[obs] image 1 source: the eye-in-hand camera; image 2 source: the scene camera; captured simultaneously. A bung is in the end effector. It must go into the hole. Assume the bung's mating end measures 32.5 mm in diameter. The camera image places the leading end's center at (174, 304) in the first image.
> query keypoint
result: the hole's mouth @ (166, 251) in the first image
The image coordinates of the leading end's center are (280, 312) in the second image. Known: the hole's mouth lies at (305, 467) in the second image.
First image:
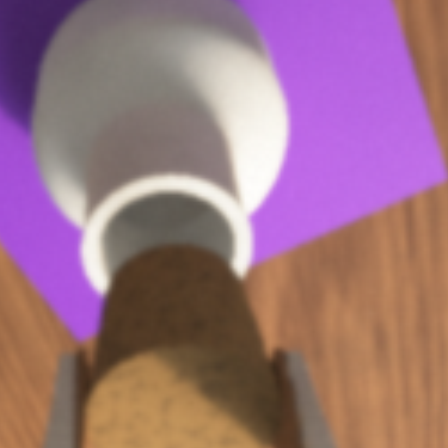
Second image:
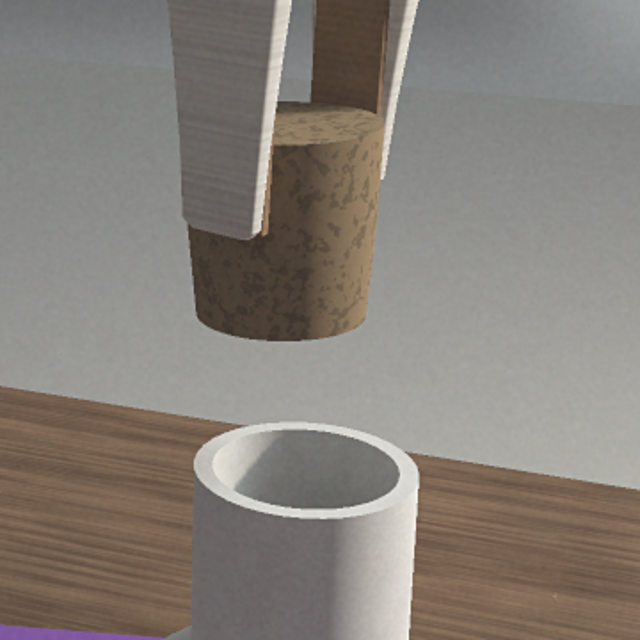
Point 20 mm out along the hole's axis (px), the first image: (170, 304)
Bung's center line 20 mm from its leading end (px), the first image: (179, 368)
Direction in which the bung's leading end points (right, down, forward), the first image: [0.01, -0.68, 0.73]
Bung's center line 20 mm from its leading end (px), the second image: (281, 202)
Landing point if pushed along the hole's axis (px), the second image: (275, 458)
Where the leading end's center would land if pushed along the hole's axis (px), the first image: (168, 229)
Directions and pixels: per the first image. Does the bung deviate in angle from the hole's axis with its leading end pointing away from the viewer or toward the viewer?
Away
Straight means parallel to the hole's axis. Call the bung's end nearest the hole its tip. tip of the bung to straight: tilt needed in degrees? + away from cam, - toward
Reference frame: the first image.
-2°
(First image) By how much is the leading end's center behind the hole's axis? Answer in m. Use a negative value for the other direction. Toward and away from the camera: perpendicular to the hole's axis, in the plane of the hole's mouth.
-0.0062
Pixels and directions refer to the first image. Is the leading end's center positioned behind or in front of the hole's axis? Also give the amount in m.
0.0062 m in front
